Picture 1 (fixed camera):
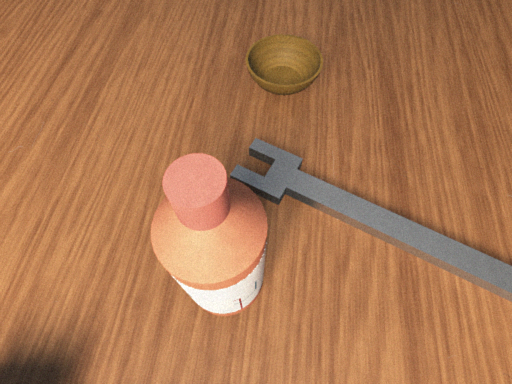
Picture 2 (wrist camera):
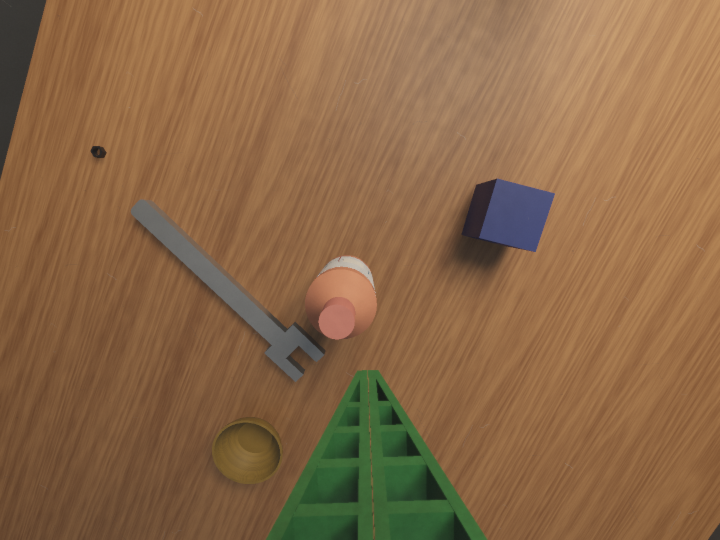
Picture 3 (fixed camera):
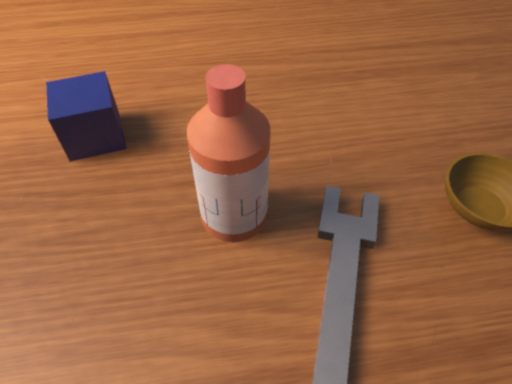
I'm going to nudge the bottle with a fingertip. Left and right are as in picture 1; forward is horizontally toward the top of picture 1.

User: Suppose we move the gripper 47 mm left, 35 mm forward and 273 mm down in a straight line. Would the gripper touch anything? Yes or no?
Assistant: Yes
